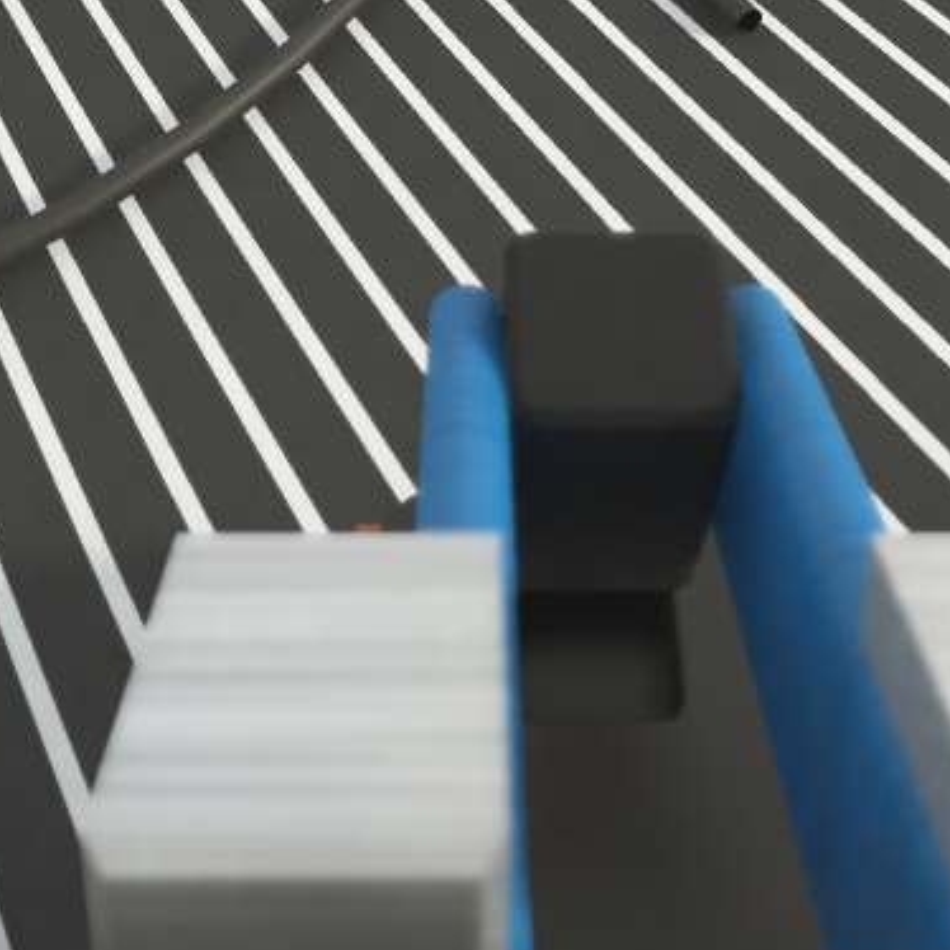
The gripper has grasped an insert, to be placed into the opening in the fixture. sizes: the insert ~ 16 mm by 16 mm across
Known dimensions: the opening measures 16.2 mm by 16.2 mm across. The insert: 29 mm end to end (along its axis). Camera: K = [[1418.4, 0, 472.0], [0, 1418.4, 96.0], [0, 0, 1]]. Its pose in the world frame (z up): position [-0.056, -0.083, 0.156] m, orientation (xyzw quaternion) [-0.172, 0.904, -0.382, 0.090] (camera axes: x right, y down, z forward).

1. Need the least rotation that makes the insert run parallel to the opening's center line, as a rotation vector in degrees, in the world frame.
[4, 3, 0]
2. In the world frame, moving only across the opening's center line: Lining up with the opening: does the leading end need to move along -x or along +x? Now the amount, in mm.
0.6 mm -x
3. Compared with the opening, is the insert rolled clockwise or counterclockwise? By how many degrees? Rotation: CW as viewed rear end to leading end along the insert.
0.1 degrees clockwise
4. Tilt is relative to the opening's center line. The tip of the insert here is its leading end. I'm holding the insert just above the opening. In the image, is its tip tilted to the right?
No
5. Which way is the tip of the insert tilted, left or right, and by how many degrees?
Left, 2.3 degrees
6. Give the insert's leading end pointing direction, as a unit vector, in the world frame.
[0.06, -0.06, -1.00]
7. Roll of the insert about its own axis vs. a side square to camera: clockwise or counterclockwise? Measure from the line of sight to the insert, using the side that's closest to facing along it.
Counterclockwise
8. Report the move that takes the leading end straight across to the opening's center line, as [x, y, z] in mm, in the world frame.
[-0.6, -0.3, 0.0]
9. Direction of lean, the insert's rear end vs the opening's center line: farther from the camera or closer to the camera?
Closer
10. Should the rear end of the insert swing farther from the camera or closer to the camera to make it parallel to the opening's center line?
Farther
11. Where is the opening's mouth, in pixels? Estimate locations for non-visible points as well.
(593, 634)
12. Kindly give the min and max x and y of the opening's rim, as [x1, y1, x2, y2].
[508, 555, 687, 720]
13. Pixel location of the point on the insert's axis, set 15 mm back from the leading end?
(606, 415)
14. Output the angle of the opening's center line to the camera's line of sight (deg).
25.5
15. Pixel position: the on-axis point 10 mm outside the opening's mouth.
(596, 584)
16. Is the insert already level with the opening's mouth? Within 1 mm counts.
No
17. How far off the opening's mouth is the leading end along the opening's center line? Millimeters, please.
24.5 mm
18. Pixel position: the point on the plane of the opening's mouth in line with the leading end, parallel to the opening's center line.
(587, 634)
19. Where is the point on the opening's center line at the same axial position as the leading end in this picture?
(601, 502)
